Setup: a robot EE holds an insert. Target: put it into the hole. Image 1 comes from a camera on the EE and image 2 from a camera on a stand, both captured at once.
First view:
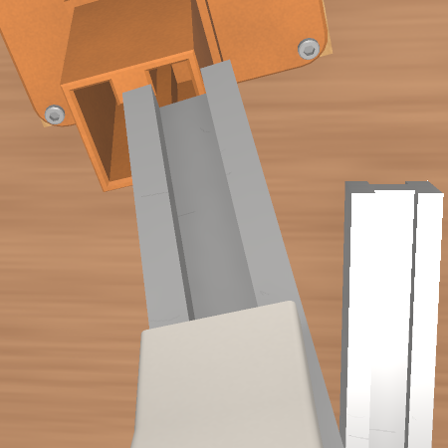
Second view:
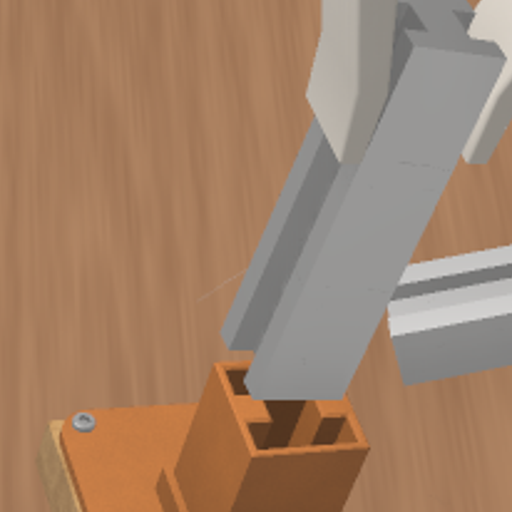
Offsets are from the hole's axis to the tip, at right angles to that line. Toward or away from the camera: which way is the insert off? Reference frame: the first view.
Toward the camera
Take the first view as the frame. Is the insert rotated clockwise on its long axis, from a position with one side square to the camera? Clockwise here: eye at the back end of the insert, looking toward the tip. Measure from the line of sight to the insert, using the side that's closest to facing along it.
No
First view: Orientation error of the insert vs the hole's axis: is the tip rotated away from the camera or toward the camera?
Toward
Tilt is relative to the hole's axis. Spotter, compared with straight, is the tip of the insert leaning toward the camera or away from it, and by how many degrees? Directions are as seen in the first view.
Toward the camera, 4.5°
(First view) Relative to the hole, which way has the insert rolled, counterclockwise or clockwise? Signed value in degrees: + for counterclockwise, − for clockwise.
0.6
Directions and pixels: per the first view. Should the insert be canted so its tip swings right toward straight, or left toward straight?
Right
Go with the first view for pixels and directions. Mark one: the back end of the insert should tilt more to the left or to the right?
left
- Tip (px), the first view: (189, 119)
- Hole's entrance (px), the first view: (145, 126)
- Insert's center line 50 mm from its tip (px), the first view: (227, 296)
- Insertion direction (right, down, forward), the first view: [0.03, -0.63, 0.77]
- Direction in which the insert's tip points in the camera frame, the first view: [-0.07, -0.69, 0.72]
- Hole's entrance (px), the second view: (292, 403)
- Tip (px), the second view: (280, 366)
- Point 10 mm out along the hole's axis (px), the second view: (305, 373)
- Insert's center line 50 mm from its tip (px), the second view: (359, 195)
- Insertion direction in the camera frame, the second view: [-0.39, 0.70, 0.59]
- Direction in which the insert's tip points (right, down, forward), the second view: [-0.44, 0.75, 0.49]
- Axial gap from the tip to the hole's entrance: 2.1 mm
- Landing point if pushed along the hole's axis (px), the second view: (278, 372)
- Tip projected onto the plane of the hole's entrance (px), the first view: (189, 114)
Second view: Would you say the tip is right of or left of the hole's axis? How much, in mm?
Left, 5.6 mm
